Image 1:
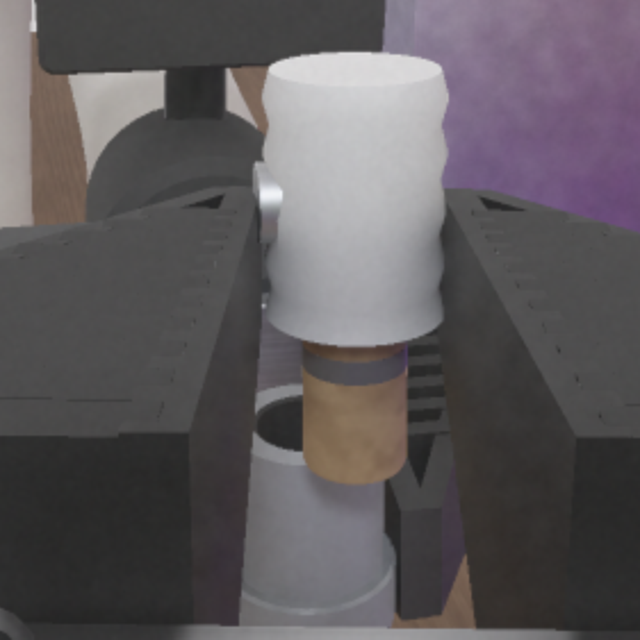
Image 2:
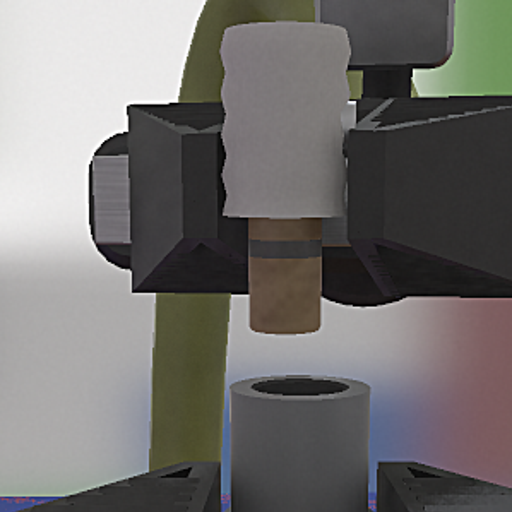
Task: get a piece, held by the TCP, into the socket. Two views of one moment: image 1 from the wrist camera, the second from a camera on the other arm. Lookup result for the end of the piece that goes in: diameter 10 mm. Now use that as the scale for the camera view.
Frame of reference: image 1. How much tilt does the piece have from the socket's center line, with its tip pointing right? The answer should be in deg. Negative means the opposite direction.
0.6

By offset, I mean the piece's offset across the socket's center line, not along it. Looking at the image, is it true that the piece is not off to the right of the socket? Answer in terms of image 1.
No

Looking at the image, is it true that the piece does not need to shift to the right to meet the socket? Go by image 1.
Yes

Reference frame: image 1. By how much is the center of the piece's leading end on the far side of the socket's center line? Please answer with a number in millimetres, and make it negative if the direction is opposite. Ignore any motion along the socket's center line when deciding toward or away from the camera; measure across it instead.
-16

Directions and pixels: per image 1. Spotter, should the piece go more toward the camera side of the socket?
No

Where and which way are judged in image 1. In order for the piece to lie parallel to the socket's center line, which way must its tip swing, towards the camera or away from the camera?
Away

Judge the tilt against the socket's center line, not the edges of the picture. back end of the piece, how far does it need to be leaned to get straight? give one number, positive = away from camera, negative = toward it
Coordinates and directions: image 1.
-2.9°
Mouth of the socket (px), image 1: (307, 422)
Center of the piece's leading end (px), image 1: (354, 458)
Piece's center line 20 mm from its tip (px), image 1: (354, 263)
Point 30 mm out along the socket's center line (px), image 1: (307, 164)
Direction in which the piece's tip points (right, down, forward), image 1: [0.01, 0.98, 0.21]
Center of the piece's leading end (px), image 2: (285, 328)
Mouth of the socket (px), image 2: (299, 386)
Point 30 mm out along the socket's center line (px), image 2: (301, 132)
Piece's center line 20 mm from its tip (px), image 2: (285, 180)
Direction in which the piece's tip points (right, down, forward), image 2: [0.00, 0.97, 0.24]
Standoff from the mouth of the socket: 5 mm
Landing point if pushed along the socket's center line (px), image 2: (284, 366)
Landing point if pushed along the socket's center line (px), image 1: (353, 506)

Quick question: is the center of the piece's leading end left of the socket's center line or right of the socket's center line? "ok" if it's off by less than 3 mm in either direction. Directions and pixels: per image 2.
ok

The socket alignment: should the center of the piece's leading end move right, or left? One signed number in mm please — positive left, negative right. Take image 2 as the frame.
-2
